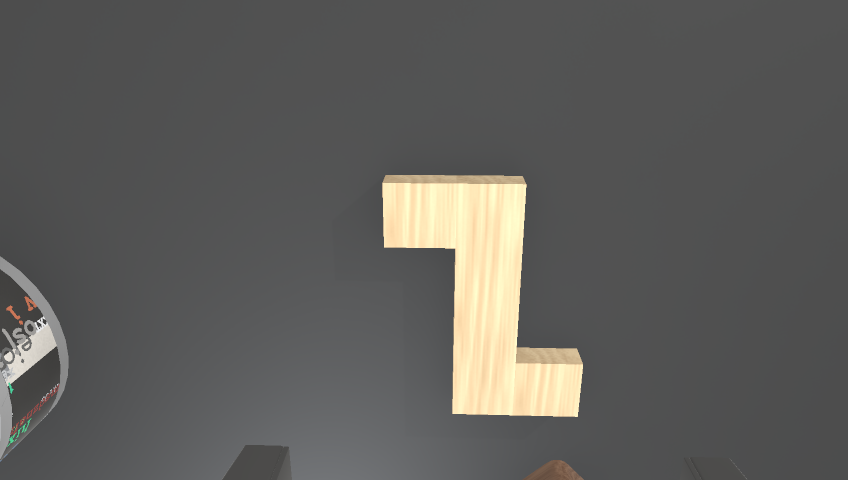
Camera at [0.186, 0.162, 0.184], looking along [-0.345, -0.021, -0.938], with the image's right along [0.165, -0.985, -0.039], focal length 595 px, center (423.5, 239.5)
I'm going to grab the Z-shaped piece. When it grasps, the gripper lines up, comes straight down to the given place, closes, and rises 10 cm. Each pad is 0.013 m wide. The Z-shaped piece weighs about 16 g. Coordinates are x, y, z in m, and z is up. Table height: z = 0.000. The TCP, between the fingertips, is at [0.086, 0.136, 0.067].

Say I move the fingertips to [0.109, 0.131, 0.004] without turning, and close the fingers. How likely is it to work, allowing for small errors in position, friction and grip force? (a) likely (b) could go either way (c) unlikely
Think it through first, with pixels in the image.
Open fingertips: [358, 281] and [645, 286]
Their height above the table: 0.004 m
Way in: clear.
The fingers overlap it by 0.006 m from their tips.
Width at the pads: 0.020 m
Once gripped, the pads press on it head-on.
Weight: about 16 g
Center of mass: [485, 300], 0.006 m horizontally from the middle of where it's gripped
The pads can hold that.
Answer: a

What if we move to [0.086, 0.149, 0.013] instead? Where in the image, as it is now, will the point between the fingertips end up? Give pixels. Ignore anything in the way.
[434, 350]

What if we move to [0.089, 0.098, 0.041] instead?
[610, 419]
